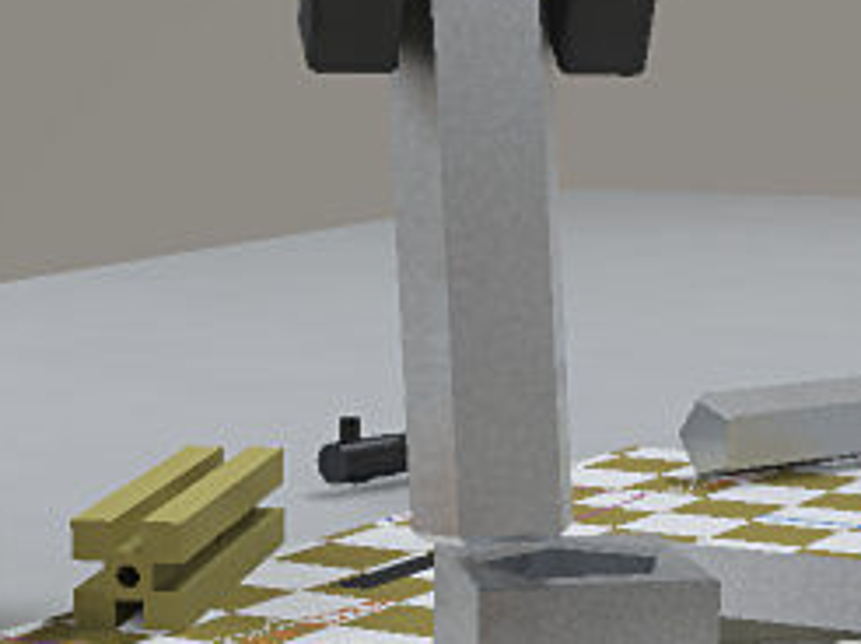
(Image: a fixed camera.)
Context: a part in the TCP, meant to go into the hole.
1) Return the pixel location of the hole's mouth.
[572, 558]
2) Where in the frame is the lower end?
[498, 538]
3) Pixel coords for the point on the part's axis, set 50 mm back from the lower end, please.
[478, 133]
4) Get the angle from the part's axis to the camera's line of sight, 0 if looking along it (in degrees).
85°
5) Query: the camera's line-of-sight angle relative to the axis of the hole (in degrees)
79°
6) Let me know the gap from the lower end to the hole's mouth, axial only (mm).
3.6 mm
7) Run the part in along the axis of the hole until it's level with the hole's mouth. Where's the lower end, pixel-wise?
[498, 567]
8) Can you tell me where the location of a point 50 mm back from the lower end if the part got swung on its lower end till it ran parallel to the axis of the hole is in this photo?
[497, 132]
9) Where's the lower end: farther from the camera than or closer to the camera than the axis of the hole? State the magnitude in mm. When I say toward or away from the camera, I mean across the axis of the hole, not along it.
Can't tell exactly from this view: probably between 14.0 mm closer and 4.0 mm closer. I'd look again from closer, or from another side.
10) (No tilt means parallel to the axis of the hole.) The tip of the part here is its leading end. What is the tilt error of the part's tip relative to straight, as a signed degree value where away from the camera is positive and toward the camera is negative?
-6°
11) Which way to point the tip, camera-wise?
Away from the camera.
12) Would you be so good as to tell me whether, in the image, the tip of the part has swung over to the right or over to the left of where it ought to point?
It has swung 3° over to the right.
